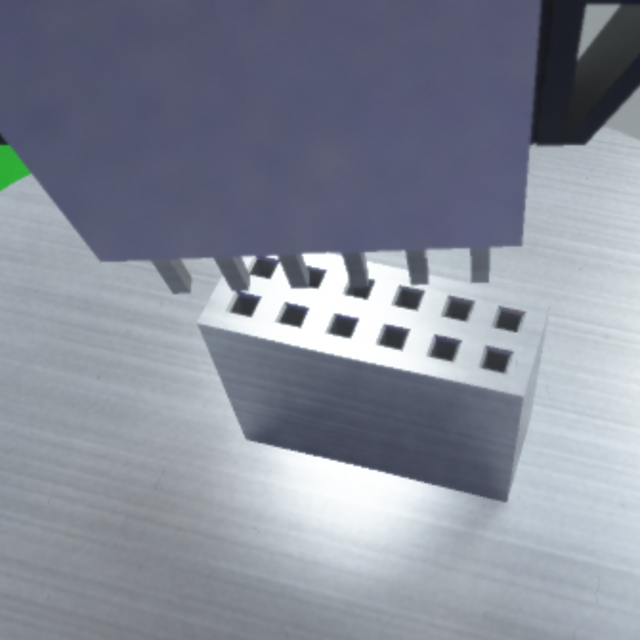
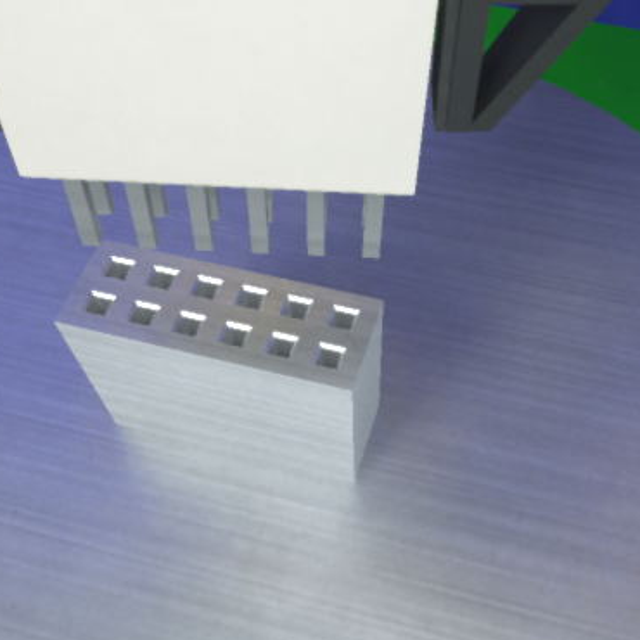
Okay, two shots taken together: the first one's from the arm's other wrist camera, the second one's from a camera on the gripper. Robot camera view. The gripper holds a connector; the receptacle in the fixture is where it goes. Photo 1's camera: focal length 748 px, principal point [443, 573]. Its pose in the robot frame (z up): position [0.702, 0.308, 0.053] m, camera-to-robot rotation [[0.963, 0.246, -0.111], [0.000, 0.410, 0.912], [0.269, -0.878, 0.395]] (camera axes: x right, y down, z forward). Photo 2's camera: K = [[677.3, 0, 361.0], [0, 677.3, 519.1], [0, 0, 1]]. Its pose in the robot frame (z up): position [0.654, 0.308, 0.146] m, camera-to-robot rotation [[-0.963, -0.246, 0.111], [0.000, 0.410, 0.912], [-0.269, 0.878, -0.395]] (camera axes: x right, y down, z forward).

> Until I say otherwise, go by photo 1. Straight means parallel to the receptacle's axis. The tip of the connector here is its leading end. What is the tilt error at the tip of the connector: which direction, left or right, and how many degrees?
Right, 5°
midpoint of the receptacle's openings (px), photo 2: [219, 310]
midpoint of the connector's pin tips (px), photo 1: [330, 254]
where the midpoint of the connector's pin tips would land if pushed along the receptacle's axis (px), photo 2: [249, 296]
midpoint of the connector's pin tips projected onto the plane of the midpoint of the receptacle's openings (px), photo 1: [343, 326]
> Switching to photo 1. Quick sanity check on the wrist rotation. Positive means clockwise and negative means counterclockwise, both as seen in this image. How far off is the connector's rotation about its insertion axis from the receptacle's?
-16°
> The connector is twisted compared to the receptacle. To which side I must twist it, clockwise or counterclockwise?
Clockwise
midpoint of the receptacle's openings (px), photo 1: [375, 311]
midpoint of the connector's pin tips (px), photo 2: [236, 231]
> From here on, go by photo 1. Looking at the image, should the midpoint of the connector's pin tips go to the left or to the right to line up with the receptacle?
right
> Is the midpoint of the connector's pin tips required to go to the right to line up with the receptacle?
yes
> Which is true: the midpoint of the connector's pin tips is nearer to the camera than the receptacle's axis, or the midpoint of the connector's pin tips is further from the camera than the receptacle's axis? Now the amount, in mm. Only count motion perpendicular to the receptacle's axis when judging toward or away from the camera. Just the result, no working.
1.4 mm nearer
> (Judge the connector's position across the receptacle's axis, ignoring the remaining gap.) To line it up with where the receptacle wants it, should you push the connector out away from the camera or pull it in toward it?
Push out
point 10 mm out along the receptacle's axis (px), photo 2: [198, 235]
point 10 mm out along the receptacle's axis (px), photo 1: [365, 225]
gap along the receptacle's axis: 8.7 mm
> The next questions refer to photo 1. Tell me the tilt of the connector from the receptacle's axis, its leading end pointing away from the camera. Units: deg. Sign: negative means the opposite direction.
10
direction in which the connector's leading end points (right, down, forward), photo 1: [0.05, 0.23, 0.97]
